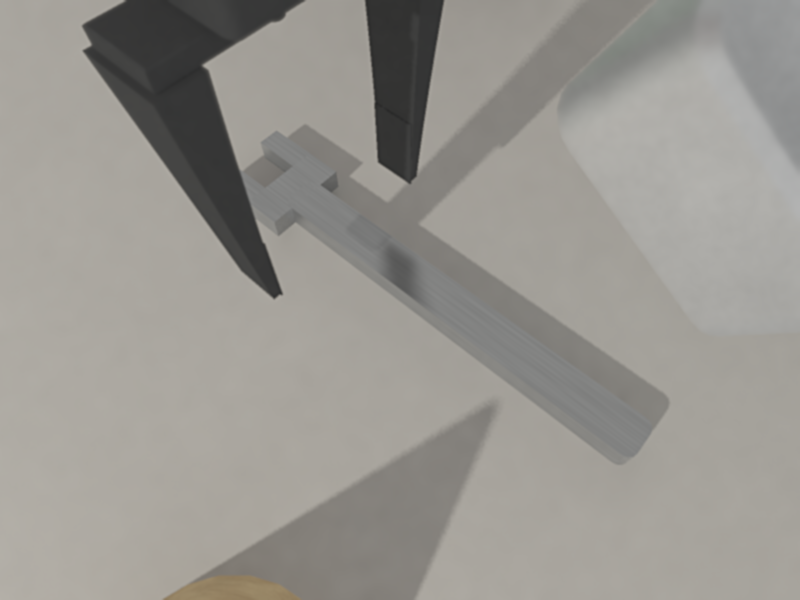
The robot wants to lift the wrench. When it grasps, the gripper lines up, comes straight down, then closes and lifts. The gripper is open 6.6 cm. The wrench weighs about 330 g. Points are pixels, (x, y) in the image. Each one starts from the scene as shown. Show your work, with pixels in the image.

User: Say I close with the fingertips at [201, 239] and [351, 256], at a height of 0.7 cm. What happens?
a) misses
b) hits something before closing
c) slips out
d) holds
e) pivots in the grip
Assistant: Way in: a finger hits the wrench at [352, 253].
Answer: b

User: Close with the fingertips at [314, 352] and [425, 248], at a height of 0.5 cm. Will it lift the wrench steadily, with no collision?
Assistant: Way in: clear.
The fingers overlap it by 0.6 cm from their tips.
Width at the pads: 1.7 cm
Once gripped, the pads press on it head-on.
Weight: about 330 g
Center of mass: [398, 270], 0.1 cm horizontally from the middle of where it's gripped
The pads can hold that.
Answer: Yes.

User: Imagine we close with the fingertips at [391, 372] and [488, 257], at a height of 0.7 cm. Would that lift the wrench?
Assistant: Way in: clear.
The fingers overlap it by 0.3 cm from their tips.
Width at the pads: 1.8 cm
Once gripped, the pads press on it head-on.
Weight: about 330 g
Center of mass: [398, 270], 2.7 cm horizontally from the middle of where it's gripped
The pads can hold that.
Answer: Yes
